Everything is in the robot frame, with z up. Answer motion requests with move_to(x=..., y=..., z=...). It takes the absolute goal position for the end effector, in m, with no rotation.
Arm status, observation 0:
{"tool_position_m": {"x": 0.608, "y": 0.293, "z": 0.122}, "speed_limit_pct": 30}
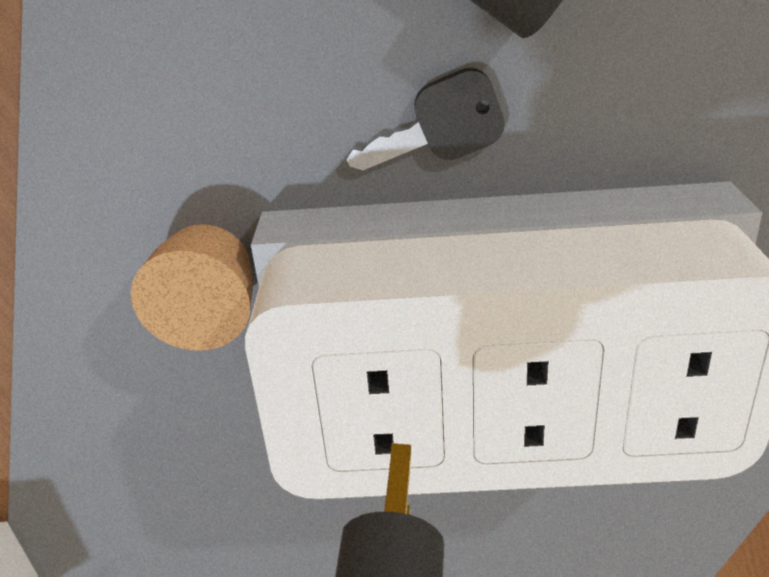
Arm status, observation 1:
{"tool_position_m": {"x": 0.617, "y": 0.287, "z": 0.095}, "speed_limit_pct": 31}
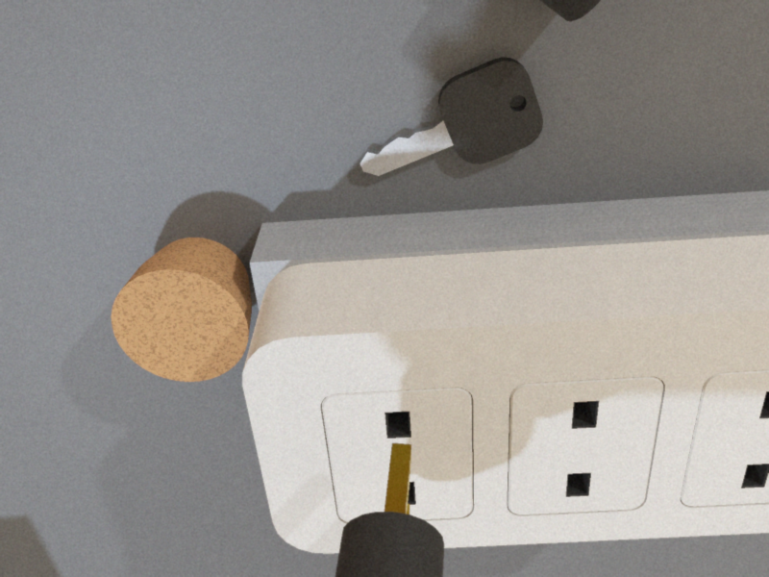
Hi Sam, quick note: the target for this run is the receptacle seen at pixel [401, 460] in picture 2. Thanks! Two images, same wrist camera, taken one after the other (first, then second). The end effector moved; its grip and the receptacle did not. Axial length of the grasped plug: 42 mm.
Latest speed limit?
31%

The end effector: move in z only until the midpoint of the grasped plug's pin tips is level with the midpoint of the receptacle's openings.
move_to(x=0.617, y=0.287, z=0.083)
